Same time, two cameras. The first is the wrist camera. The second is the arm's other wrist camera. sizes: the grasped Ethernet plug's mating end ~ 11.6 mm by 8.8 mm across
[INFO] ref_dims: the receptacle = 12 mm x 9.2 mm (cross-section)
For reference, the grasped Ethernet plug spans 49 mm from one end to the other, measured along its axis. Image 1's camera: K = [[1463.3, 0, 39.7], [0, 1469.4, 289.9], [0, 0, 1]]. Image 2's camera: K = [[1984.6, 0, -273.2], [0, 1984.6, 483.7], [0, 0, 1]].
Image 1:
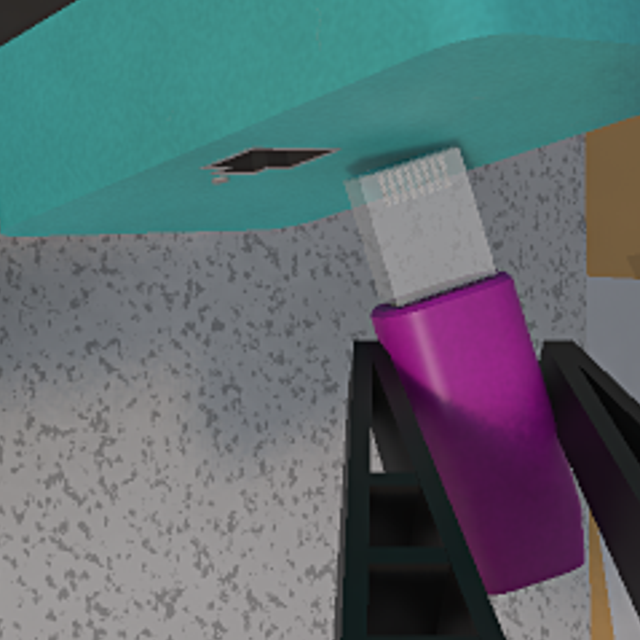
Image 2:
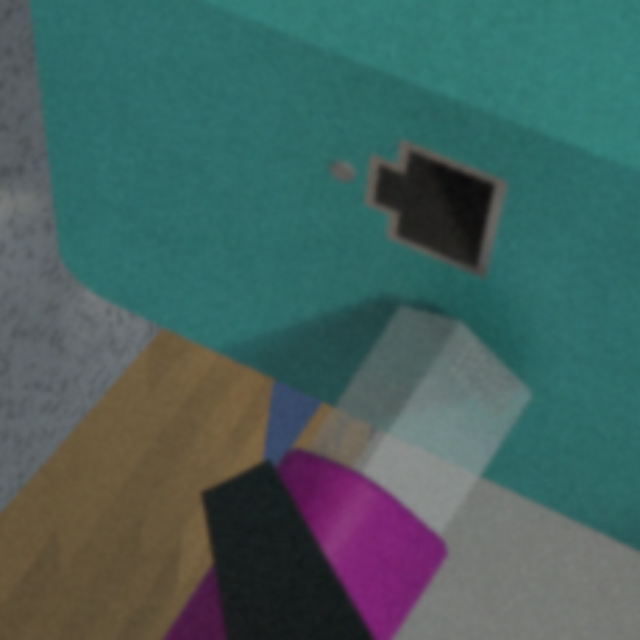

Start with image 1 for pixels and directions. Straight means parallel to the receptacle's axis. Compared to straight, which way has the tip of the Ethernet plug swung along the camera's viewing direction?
Toward the camera
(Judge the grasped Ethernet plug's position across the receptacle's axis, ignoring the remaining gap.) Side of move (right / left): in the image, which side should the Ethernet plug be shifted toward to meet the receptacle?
Left
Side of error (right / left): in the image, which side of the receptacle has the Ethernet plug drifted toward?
Right
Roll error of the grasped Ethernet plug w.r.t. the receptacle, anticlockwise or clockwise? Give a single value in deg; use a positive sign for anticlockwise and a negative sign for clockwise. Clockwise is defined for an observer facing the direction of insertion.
33.8
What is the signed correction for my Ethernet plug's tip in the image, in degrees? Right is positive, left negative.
6.9°
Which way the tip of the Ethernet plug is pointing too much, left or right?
It points too much to the left.
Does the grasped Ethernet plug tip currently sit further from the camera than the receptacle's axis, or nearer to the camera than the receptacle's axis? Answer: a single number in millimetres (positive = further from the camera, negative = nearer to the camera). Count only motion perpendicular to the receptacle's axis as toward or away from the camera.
7.9
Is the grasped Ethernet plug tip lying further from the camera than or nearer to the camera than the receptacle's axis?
further
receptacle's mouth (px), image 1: (271, 158)
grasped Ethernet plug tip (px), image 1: (399, 162)
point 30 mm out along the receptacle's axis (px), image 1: (319, 433)
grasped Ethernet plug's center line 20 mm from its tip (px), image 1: (451, 333)
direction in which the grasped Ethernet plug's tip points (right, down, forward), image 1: [-0.31, -0.95, -0.06]
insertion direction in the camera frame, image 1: [-0.15, -0.98, 0.13]
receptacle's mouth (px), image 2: (443, 210)
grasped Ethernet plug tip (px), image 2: (468, 347)
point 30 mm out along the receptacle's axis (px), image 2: (248, 510)
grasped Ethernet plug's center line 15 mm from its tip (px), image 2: (369, 497)
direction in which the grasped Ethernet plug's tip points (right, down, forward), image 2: [0.55, -0.83, 0.01]
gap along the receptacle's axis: 1.6 mm
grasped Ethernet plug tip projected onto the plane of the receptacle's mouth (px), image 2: (477, 333)
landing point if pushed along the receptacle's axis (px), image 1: (396, 148)
